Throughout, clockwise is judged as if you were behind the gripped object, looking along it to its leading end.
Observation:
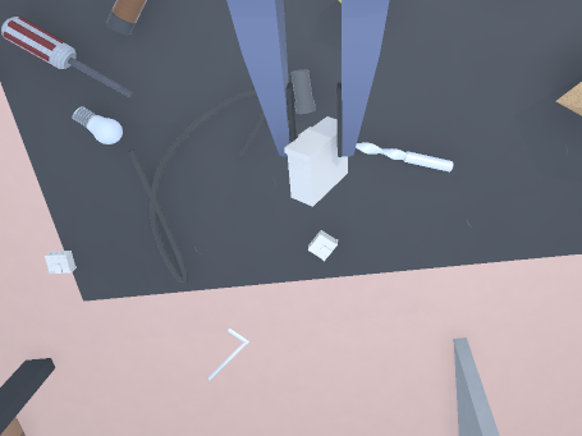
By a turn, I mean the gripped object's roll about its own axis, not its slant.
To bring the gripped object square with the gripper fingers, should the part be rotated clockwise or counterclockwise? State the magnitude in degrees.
counterclockwise, 32°
